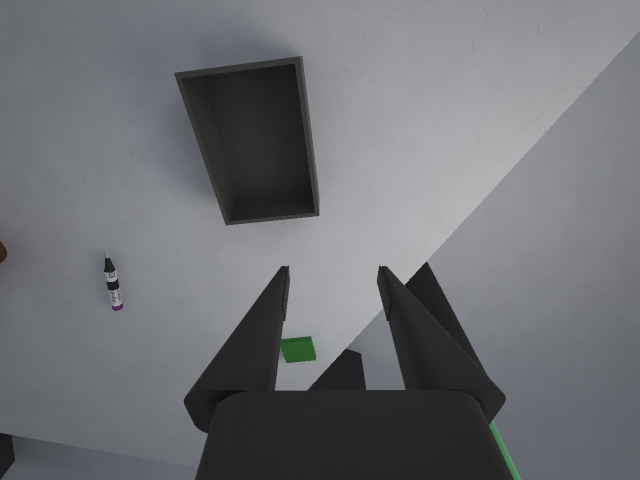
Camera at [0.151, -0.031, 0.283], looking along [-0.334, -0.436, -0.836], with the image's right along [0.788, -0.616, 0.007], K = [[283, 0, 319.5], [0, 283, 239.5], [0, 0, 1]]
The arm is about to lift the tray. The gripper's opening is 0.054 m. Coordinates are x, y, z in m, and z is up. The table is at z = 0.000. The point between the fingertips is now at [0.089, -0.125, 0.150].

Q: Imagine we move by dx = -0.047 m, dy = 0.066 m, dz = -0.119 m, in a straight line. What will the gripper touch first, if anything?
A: The tray

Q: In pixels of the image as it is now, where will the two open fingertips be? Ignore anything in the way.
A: [213, 169] and [272, 170]

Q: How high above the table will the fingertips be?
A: 0.031 m

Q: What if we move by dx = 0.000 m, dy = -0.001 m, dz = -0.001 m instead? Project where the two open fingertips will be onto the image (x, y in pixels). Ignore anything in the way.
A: [290, 273] and [378, 273]

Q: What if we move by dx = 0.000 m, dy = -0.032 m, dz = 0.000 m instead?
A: [321, 302] and [402, 302]
